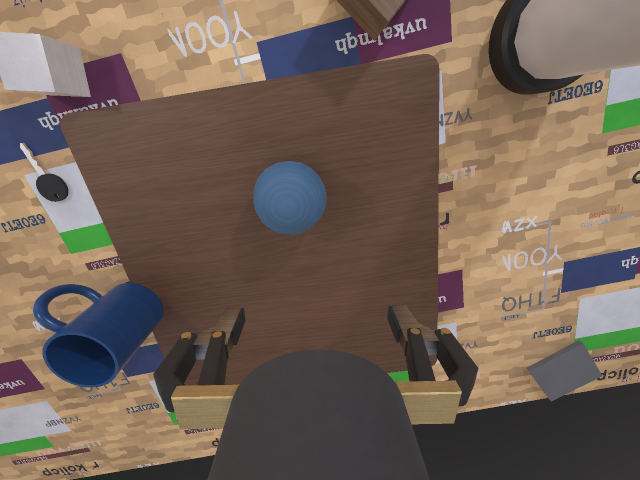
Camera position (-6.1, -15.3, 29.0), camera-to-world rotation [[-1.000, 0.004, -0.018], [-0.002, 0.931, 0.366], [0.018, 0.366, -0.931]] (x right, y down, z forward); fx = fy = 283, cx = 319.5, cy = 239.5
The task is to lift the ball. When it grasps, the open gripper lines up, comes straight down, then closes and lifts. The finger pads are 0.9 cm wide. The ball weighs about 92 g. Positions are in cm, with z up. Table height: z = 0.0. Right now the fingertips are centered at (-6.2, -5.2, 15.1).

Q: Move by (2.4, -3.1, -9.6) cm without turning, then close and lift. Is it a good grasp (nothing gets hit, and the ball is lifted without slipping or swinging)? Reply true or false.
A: false
